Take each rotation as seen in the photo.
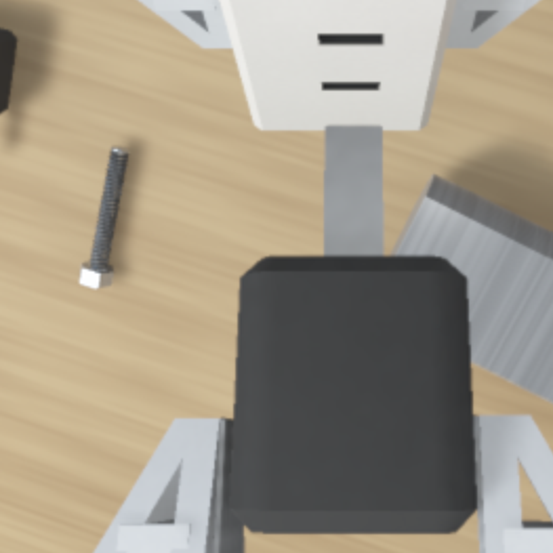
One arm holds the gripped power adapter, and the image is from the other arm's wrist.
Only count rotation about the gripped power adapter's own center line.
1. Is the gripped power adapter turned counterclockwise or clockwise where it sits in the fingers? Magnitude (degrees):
10 degrees clockwise
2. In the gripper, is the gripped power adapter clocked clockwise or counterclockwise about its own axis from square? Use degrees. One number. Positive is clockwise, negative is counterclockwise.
10
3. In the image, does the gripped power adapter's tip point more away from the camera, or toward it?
away
